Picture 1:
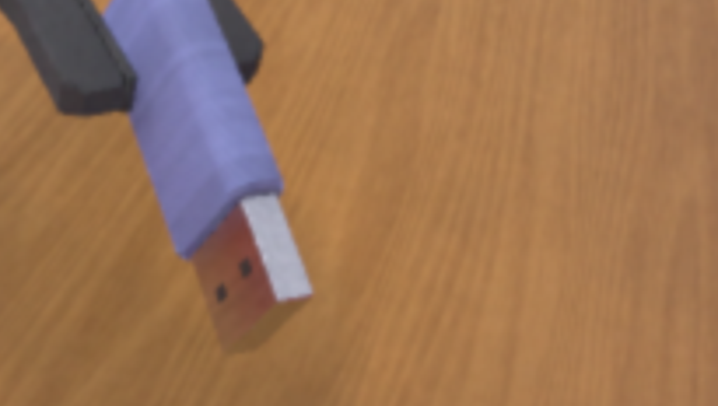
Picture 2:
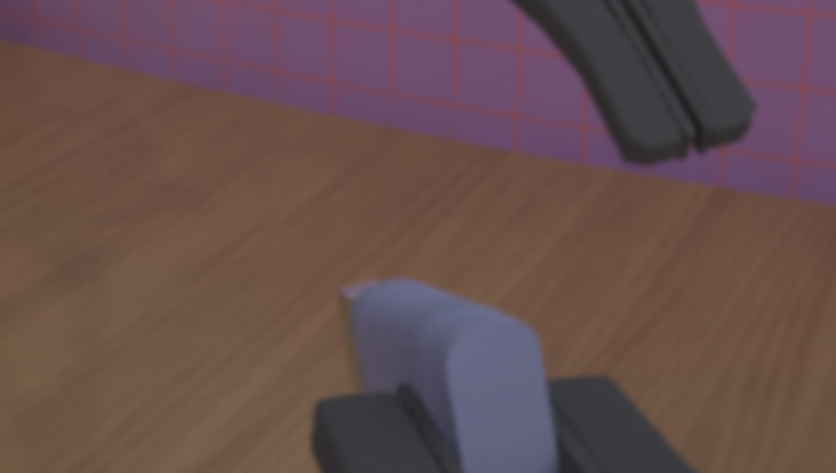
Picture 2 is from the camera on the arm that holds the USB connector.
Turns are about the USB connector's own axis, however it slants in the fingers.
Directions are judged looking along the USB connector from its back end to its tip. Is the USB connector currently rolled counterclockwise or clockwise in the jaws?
counterclockwise

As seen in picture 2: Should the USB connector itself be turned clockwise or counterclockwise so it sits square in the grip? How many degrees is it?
clockwise, 11 degrees

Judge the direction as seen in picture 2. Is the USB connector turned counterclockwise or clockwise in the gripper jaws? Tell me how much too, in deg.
counterclockwise, 11 degrees

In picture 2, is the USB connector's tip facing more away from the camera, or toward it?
away

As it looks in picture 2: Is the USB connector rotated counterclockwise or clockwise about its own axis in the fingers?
counterclockwise
